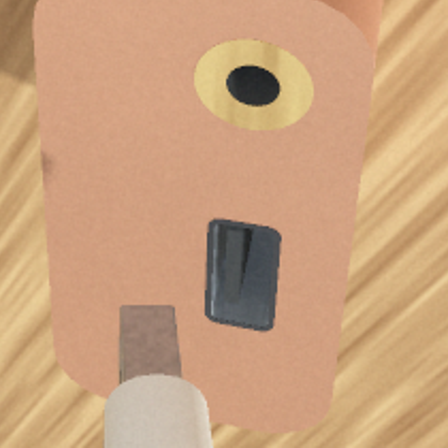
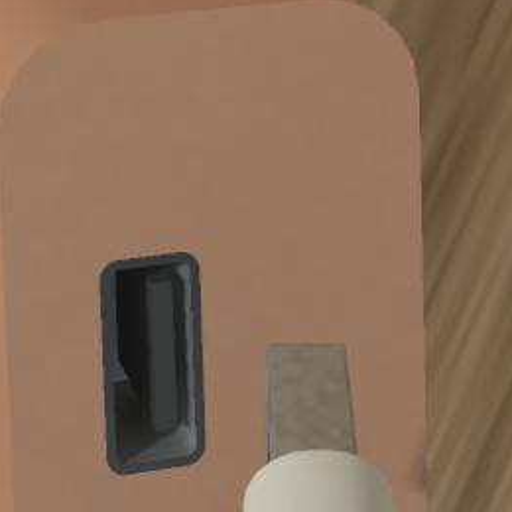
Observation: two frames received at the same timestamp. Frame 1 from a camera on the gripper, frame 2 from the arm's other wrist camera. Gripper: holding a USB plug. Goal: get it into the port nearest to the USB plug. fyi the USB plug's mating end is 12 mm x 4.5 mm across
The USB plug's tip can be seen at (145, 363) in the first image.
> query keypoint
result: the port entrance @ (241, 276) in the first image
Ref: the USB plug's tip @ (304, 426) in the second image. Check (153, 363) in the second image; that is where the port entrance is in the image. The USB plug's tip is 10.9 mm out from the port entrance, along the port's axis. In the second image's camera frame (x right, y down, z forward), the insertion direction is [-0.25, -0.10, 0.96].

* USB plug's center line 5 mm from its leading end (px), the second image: (308, 487)
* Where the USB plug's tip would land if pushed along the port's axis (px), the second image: (250, 350)
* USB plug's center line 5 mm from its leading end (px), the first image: (148, 405)
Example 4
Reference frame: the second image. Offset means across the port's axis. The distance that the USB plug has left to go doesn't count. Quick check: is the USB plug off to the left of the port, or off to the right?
It's off to the right.
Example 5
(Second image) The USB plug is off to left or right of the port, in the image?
Right
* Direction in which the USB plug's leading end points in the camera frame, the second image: [0.00, -0.36, 0.93]
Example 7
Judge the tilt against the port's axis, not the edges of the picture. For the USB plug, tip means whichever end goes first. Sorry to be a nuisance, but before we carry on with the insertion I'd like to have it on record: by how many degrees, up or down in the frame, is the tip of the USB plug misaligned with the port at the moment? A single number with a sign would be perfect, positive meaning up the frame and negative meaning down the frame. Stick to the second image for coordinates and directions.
+15°
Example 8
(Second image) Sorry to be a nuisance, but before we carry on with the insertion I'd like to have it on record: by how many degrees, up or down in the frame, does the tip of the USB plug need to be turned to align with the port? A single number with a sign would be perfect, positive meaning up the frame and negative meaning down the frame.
-15°
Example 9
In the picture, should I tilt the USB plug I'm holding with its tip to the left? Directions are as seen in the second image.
Yes
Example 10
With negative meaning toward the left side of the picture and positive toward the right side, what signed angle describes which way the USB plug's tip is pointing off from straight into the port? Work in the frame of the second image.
+14°
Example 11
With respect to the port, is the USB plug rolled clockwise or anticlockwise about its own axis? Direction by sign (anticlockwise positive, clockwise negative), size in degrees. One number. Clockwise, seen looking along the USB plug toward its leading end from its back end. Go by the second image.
0
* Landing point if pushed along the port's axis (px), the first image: (171, 263)
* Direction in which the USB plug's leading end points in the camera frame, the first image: [0.00, -0.36, 0.93]
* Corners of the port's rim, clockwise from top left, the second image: (108, 270), (189, 260), (196, 454), (116, 466)
